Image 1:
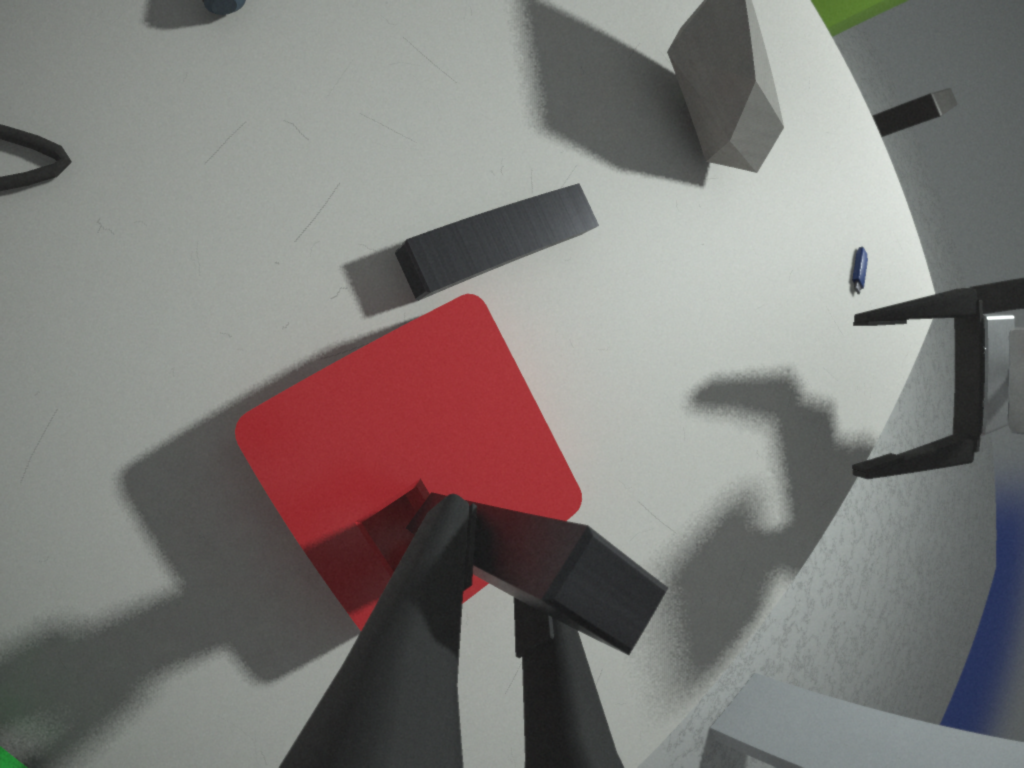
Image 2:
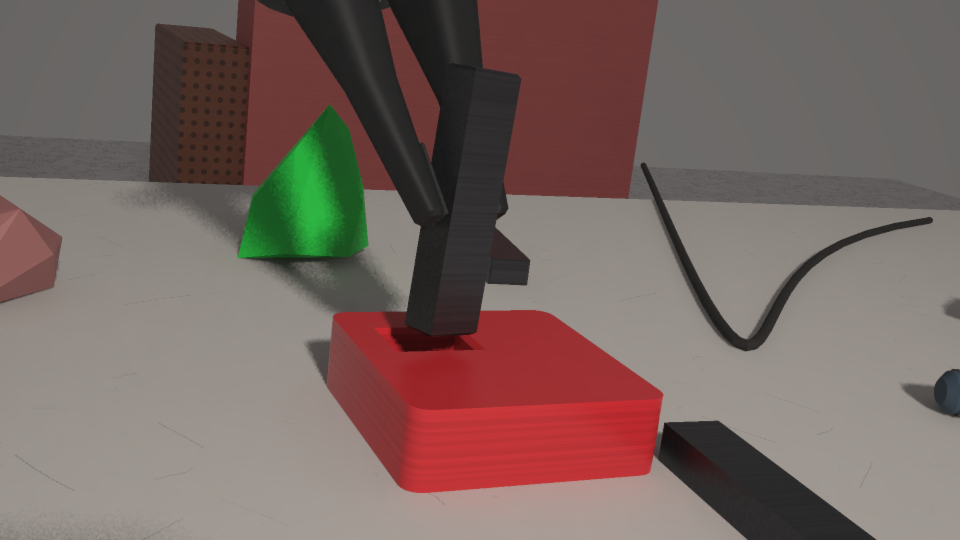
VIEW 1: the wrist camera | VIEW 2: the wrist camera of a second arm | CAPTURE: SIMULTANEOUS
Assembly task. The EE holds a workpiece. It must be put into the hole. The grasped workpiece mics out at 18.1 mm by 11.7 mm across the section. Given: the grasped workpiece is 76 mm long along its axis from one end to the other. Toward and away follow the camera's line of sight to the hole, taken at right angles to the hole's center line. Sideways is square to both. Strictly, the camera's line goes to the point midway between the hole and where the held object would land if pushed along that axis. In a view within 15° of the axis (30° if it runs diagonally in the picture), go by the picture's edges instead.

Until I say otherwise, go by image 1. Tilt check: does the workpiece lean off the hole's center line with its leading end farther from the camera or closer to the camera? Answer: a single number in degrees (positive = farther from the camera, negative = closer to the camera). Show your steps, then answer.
Leading end at [444, 529]
50 mm back along its center line: [528, 563]
If it were straight, that would be at [547, 573]
The difference has a component of 20.5 px closer to the camera
At about 4.53 px/mm, that's 20.5 / 4.53 = 4.5 mm
Its tail end leans asin(4.5 / 50) = 5° that way, so its leading end points farther from the camera
Answer: 5
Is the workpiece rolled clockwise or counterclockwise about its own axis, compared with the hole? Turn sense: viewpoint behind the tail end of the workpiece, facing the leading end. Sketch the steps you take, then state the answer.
Across its leading end, its midline runs from [433, 544] to [454, 514]
Matched to the hole, that would run from [429, 539] to [458, 519]
So it's rolled about 21° counterclockwise
Answer: counterclockwise
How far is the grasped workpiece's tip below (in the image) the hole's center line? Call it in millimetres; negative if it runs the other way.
-6.8
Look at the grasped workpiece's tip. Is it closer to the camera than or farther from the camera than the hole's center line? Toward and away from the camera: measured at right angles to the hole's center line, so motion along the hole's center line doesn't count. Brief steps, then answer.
Image 1: leading end at [444, 529], hole at [414, 542]
Image 2: leading end at [440, 331], hole at [429, 338]
Let g be the gap along the axis, d the offset away from image 1's camera, and s the offset downward in image 1
s ≈ -6.8 mm
In image 1 it looks 5.0 mm out along the axis: 0.37 g + 0.93 d + 0.06 s = 5.0
In image 2 it looks 2.5 mm out along the axis: 0.95 g - 0.25 d + 0.2 s = 2.5
Solving: g = 5.1 mm, d = 3.8 mm
Answer: farther
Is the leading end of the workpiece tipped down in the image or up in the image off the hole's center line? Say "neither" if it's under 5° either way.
neither
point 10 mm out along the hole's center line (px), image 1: [427, 549]
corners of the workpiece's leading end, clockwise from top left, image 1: [431, 497], [477, 531], [456, 560], [409, 526]
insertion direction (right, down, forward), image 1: [-0.49, 0.08, 0.87]
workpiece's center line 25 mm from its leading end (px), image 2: [454, 247]
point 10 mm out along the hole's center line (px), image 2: [432, 306]
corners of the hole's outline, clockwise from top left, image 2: [381, 329], [456, 328], [478, 347], [400, 349]
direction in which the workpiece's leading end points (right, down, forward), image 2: [-0.17, 0.97, 0.18]
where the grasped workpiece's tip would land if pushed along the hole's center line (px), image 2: [438, 347]
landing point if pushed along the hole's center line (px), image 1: [437, 526]
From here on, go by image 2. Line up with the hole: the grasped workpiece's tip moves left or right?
left
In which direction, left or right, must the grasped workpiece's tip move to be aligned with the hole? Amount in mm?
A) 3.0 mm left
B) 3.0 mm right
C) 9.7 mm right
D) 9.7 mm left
A
